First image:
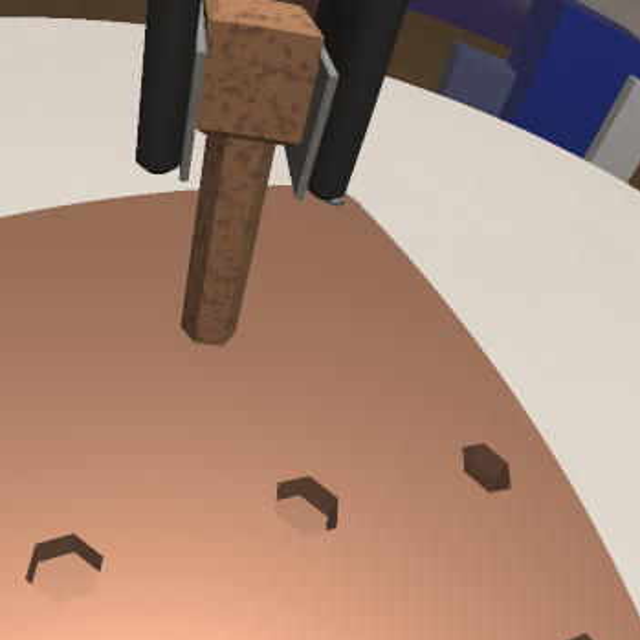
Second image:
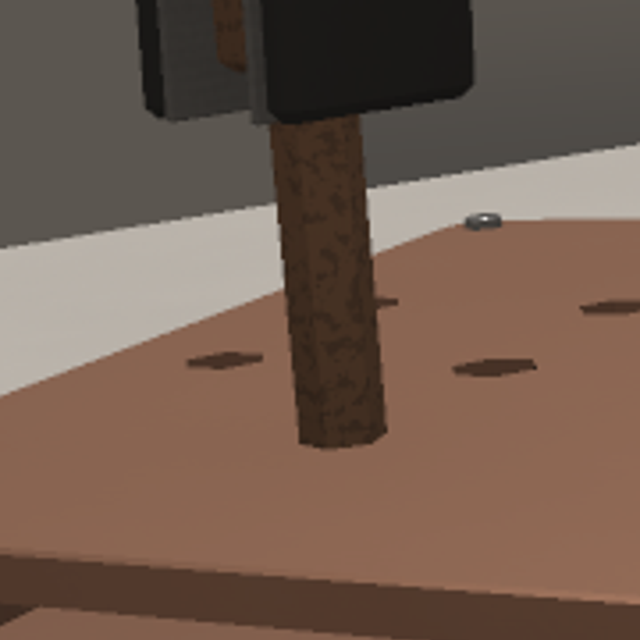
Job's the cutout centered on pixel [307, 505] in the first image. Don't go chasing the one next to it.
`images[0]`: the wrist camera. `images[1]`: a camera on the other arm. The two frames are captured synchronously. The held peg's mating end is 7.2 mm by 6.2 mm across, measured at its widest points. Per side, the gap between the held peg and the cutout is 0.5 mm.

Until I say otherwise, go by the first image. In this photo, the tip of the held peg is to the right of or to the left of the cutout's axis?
left
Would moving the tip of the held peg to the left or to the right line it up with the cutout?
right
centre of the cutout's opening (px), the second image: (494,367)
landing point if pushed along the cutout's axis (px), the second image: (343,441)
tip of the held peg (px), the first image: (208,329)
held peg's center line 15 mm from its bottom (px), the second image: (326,255)
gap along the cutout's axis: 0.03 cm
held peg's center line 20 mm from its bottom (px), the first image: (230,201)
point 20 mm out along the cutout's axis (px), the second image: (482,141)
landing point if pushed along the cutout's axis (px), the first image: (207,331)
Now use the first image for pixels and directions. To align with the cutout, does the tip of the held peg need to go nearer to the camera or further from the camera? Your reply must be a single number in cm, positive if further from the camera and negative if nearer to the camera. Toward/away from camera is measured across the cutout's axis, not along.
-2.24
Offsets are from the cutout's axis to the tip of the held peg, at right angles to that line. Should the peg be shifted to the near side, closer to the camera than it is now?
Yes
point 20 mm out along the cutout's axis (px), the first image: (369,387)
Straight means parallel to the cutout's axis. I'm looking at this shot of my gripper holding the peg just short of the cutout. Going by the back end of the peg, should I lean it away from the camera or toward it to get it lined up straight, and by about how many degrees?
Toward the camera, 2°
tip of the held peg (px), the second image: (343,438)
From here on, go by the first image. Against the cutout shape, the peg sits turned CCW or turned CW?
CW
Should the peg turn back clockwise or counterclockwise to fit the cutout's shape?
counterclockwise
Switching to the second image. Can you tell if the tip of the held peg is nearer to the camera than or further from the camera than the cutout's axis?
nearer
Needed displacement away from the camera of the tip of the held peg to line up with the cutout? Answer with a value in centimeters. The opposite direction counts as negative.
2.55
